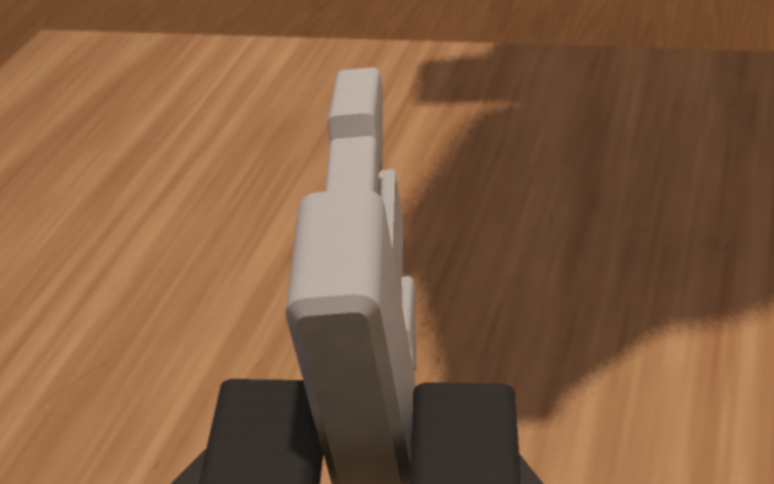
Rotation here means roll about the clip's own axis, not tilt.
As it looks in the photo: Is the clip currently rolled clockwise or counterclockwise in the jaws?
counterclockwise

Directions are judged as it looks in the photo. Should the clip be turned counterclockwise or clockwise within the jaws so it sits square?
clockwise
